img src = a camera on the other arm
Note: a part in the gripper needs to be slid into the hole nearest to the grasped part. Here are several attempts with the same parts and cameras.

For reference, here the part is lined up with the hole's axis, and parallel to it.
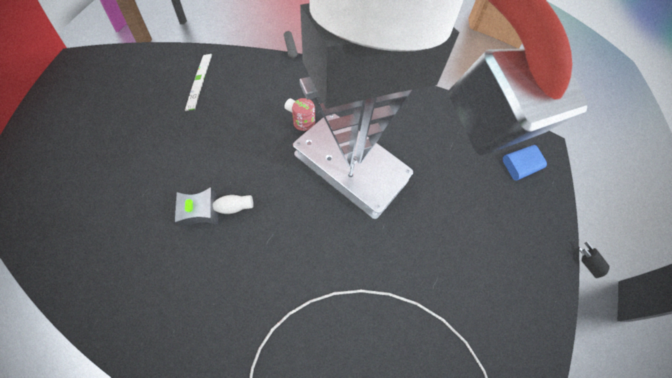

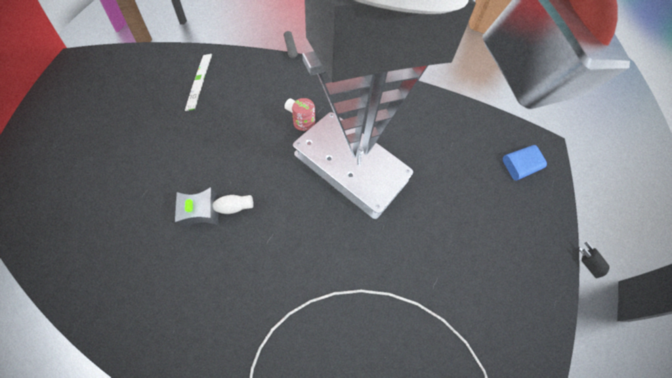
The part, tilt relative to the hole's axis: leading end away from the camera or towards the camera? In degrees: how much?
Away, 7°
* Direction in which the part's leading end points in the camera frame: [0.06, 0.32, 0.94]

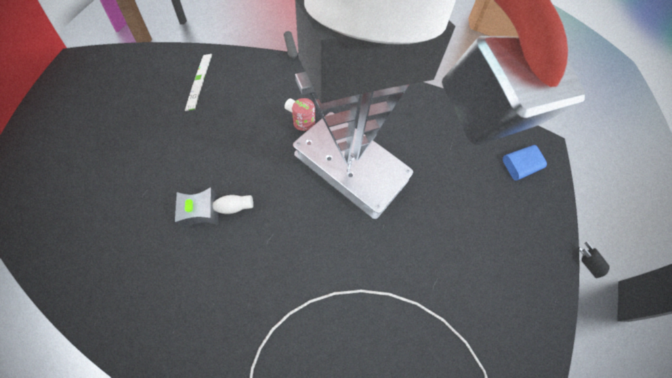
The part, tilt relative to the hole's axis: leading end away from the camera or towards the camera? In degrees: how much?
0°
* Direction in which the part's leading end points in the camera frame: [-0.05, 0.41, 0.91]
